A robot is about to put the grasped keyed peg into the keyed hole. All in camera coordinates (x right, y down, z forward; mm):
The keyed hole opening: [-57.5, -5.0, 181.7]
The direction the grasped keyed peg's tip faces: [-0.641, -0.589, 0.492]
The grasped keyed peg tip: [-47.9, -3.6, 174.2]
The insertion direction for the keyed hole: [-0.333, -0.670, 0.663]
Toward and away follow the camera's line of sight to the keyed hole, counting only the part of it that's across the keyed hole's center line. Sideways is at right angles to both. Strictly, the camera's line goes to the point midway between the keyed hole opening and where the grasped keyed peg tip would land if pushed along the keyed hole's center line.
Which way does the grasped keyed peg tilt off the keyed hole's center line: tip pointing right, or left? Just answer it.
left
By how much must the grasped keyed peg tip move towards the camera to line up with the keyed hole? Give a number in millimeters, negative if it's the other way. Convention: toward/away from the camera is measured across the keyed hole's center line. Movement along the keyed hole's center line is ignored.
-4.8
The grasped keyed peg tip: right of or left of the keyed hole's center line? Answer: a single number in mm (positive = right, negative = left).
6.7
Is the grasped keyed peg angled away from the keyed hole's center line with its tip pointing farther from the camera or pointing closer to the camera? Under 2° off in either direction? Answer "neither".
closer
